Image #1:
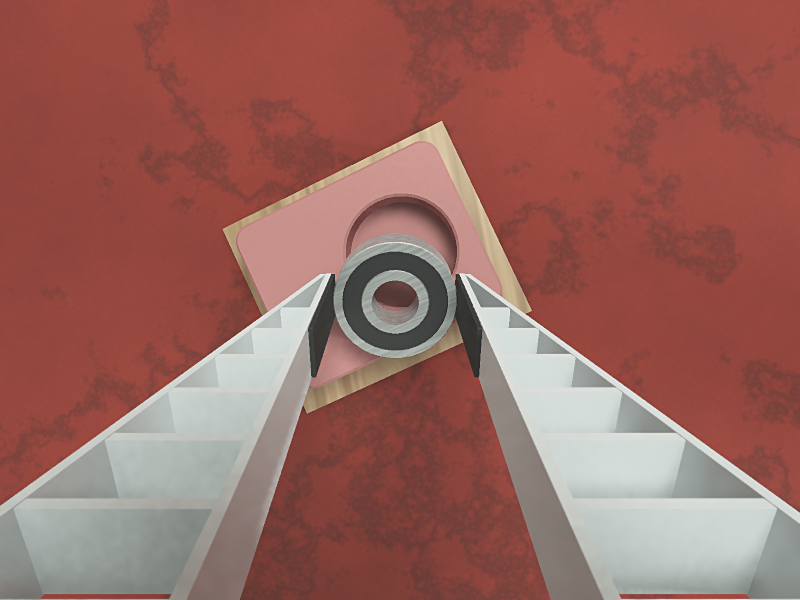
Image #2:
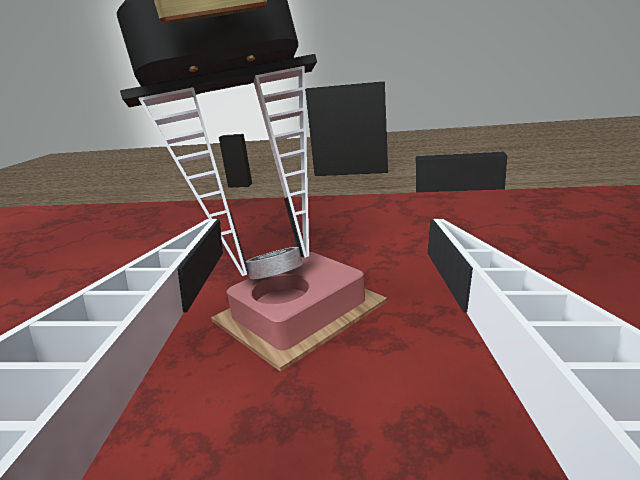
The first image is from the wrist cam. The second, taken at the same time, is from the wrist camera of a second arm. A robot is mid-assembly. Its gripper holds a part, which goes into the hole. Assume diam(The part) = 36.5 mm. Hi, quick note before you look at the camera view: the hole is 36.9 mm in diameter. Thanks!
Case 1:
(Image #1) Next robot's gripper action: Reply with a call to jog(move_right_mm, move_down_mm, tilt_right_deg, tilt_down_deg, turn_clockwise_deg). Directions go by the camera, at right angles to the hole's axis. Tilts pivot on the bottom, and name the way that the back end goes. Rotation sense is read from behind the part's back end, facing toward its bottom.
jog(1.3, -12.7, -4, -20, 0)
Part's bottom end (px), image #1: (395, 290)
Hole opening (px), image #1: (400, 251)
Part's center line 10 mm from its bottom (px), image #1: (395, 301)
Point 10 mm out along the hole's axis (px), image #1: (398, 248)
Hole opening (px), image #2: (280, 288)
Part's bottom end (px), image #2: (276, 270)
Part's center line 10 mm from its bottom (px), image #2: (272, 256)
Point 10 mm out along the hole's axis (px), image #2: (277, 274)
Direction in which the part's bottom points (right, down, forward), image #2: [0.26, 0.96, 0.09]
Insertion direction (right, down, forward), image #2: [0.10, 0.91, 0.40]
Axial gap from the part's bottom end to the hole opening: 6.4 mm
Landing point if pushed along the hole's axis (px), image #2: (278, 279)
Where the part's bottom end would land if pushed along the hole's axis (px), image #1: (396, 290)
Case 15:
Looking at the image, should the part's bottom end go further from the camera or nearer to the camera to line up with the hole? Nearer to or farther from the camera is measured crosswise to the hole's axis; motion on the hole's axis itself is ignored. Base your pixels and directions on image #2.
Nearer
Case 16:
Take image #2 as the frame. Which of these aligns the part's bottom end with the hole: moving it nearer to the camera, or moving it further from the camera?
Nearer
